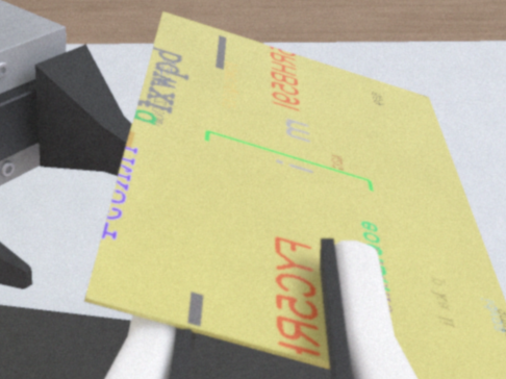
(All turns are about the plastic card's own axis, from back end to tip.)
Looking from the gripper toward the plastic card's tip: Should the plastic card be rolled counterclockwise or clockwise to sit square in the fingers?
Counterclockwise

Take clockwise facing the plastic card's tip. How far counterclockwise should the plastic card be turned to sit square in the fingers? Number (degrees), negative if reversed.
-19
